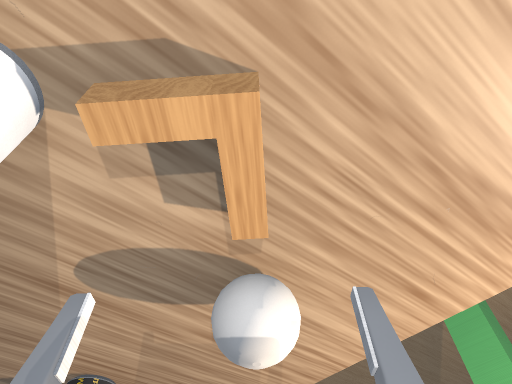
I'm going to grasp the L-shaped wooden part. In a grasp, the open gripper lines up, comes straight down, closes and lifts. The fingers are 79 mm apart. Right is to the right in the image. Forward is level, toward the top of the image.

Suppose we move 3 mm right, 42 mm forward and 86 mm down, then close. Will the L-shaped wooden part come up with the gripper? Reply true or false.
false

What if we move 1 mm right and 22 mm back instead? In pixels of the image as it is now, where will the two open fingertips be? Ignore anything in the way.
(114, 334) and (342, 328)

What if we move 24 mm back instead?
(113, 338) and (339, 332)
